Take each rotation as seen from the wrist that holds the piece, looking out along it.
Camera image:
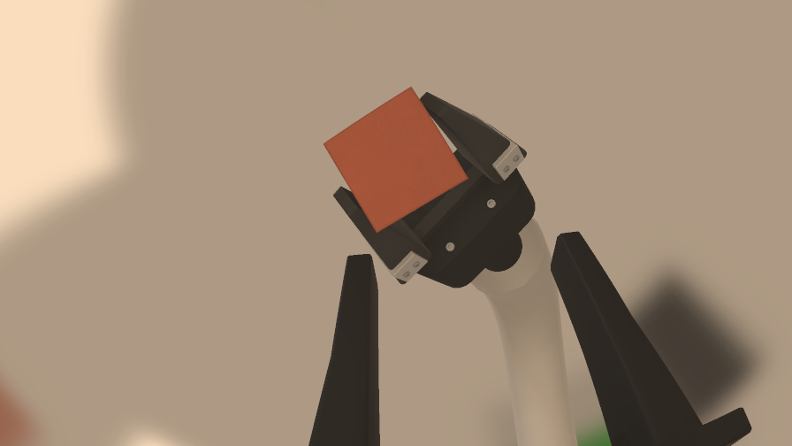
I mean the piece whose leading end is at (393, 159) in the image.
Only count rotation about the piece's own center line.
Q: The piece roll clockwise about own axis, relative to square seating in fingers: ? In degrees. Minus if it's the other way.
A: -16
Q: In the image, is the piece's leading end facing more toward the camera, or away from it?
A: Toward
